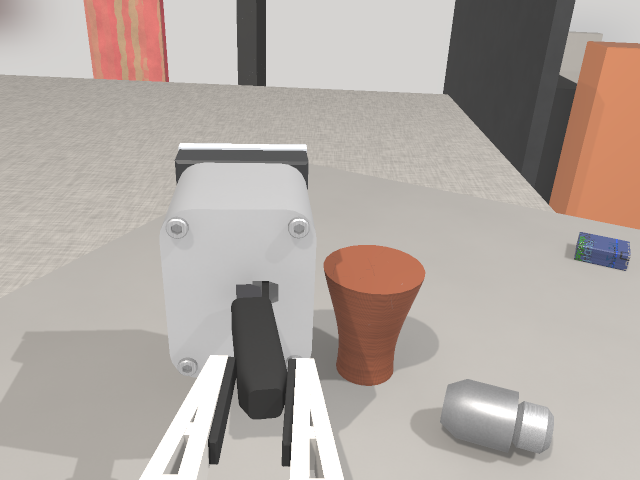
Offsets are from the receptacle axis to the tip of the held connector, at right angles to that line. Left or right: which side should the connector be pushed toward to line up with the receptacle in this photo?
right
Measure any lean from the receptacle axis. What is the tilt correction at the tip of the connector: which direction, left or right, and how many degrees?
Right, 5.4°
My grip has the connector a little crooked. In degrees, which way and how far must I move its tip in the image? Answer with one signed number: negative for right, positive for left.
-5.4°
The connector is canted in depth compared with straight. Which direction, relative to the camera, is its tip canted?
Away from the camera
